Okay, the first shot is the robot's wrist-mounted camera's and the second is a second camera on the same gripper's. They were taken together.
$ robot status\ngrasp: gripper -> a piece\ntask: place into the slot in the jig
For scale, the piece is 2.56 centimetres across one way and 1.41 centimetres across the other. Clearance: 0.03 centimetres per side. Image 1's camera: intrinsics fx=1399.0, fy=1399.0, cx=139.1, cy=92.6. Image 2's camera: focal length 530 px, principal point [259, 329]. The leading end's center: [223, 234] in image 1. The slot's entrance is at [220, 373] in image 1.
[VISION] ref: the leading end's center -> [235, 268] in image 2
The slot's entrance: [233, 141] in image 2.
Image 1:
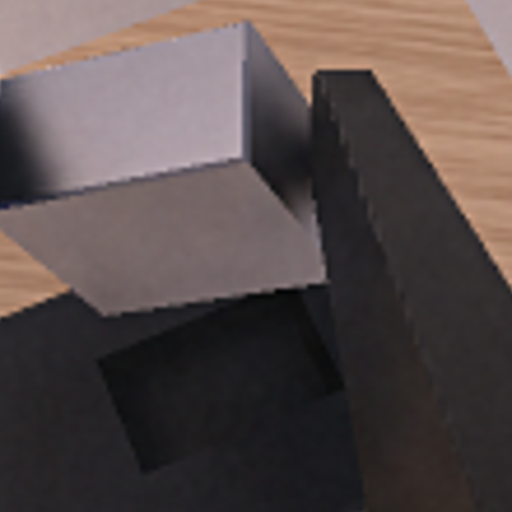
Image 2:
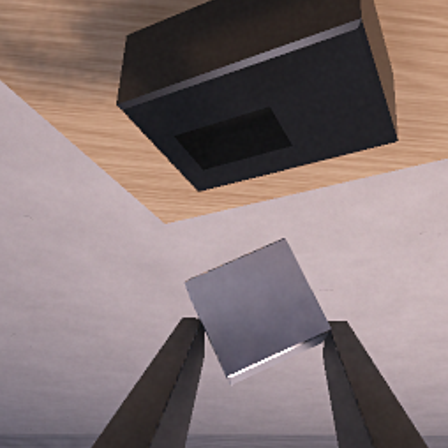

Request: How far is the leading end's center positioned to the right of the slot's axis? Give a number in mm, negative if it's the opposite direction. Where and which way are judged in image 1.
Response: -3

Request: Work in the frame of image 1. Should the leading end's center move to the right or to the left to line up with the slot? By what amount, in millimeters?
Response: 3 mm right
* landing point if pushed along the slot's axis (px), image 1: [207, 324]

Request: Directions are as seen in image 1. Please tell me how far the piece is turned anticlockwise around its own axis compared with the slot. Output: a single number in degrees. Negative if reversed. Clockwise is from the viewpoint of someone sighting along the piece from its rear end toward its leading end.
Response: -24

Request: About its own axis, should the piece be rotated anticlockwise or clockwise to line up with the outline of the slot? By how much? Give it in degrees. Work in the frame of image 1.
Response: 24 deg anticlockwise
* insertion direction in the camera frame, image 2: [0.03, -0.94, 0.34]
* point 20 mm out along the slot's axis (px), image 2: [229, 209]
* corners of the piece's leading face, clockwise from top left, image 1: [117, 197], [339, 155], [342, 277], [109, 312]
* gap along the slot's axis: 33 mm

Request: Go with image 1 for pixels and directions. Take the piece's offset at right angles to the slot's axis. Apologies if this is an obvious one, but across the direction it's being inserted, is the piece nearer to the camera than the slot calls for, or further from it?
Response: further

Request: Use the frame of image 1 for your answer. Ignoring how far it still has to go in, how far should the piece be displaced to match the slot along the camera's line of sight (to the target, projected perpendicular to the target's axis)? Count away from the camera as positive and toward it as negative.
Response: -6 mm
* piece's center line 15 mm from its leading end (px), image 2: [261, 323]

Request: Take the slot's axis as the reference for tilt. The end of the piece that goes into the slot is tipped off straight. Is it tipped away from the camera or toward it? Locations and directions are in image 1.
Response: toward

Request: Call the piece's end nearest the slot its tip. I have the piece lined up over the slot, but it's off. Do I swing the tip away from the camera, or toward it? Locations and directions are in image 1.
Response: Away from the camera.
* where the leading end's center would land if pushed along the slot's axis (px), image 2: [240, 156]
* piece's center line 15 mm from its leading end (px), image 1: [158, 166]

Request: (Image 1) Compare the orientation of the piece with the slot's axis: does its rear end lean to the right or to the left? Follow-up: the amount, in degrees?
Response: 28 deg left

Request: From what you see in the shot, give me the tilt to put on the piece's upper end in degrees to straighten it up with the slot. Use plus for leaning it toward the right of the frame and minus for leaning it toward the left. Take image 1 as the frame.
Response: 28°
